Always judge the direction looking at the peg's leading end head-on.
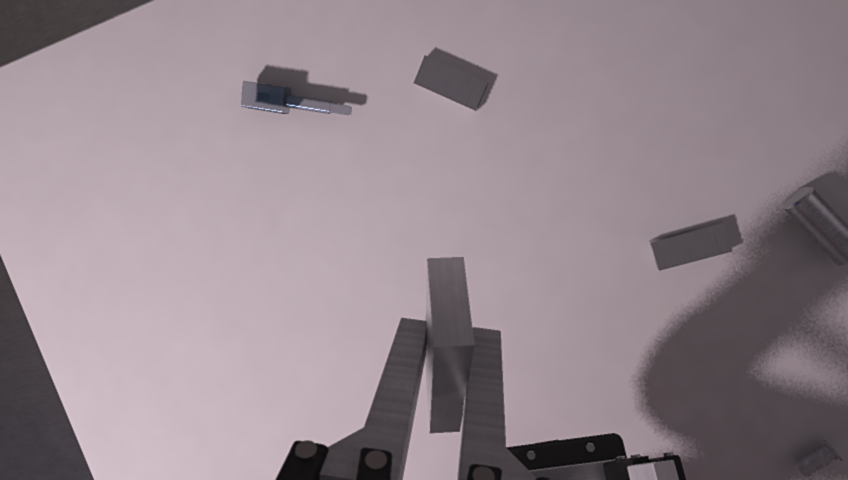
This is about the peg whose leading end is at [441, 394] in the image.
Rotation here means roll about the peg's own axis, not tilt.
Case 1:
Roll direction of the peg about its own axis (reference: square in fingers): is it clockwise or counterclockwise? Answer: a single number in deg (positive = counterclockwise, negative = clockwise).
-11.6
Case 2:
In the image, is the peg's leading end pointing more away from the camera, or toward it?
Away
